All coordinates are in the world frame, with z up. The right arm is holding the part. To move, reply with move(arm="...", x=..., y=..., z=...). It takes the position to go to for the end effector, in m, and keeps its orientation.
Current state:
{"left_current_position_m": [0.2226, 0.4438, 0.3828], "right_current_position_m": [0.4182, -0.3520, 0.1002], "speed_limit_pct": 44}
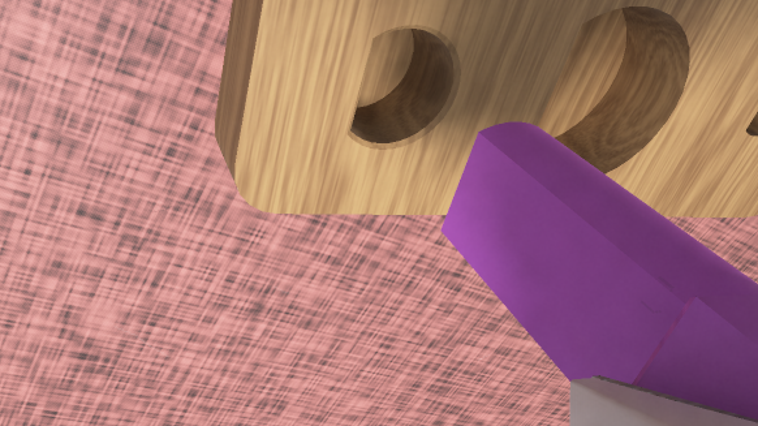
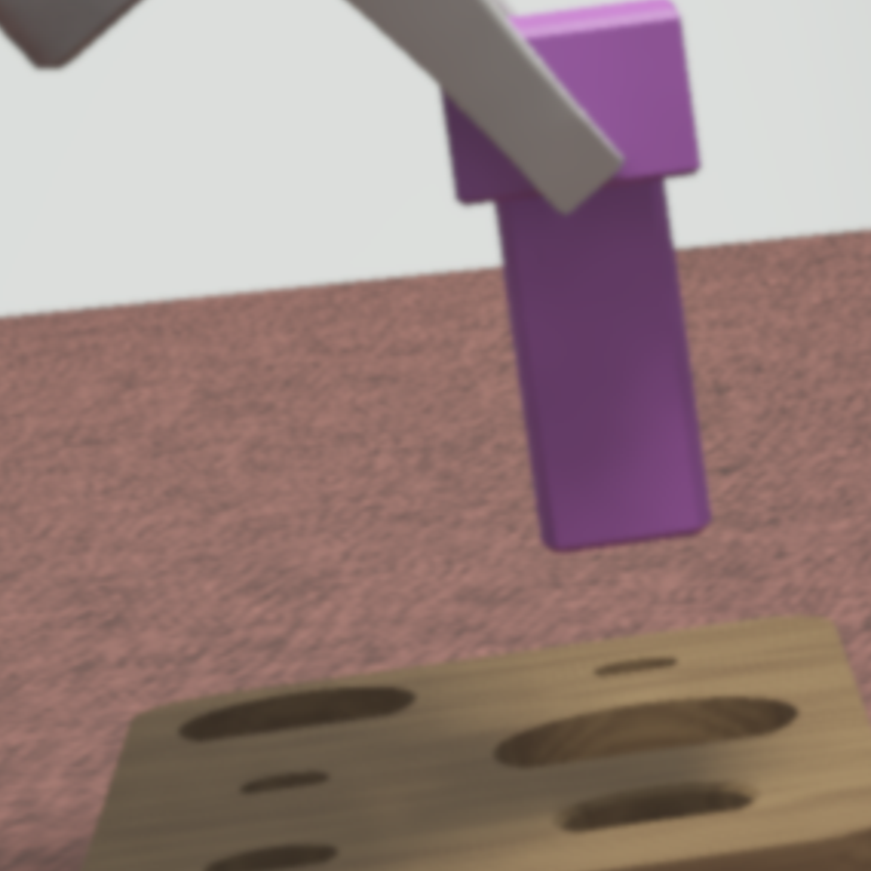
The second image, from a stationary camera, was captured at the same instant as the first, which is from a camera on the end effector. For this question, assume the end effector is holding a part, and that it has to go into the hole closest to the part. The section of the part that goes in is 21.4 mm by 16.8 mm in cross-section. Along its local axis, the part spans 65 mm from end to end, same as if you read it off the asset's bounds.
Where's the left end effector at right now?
[0.2226, 0.4438, 0.3828]

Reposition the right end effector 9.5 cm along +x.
move(arm="right", x=0.5132, y=-0.3520, z=0.1002)

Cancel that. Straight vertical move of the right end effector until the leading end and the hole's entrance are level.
move(arm="right", x=0.4182, y=-0.3520, z=0.0660)
